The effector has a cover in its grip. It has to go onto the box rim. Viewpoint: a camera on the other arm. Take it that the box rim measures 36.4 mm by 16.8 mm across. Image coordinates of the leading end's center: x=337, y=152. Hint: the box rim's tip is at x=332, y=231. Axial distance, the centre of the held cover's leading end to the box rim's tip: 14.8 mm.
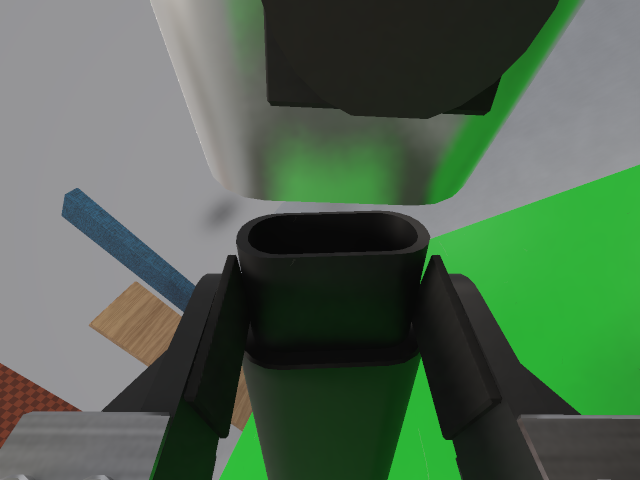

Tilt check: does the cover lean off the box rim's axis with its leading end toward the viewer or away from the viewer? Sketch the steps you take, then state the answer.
If it were straight, the cover would be seen about 76° from end-on
It's seen about 51° from end-on
Its back end leans 76 - 51 = 25° toward the viewer, so its leading end points away from the viewer
So: away
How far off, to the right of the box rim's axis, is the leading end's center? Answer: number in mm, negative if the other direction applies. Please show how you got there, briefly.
Leading end at x=337, y=152, box rim at x=332, y=231
Gap along the axis ≈ 14.8 mm
Pushed straight on, it lands at x=335, y=228
Its miss has a component of 3.2 px to the right
Scale that way ≈ 5.17 px/mm
Offset = 3.2 / 5.17 = 0.6 mm
So: 0.6
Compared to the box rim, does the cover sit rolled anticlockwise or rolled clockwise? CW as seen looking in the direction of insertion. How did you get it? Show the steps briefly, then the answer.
Across its leading end, its midline runs from x=211, y=147 to x=462, y=157
Matched to the box rim, that would run from x=209, y=151 to x=460, y=153
So it's rolled about 3° clockwise
So: clockwise
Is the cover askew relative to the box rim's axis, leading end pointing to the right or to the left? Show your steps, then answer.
Leading end at x=337, y=152
10 mm back along its center line: x=345, y=94
If it were straight, that would be at x=339, y=85
The difference has a component of 5.2 px to the right
At about 6.9 px/mm, that's 5.2 / 6.9 = 0.8 mm
Its back end leans asin(0.8 / 10) = 5° that way, so its leading end points to the left
So: left
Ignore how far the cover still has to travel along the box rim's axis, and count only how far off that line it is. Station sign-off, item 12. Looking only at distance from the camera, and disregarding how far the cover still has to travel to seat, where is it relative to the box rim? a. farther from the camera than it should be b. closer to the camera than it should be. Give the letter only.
a
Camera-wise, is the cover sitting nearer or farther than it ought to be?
farther
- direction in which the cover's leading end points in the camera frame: [-0.03, 0.57, 0.82]
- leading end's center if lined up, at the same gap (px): x=334, y=153
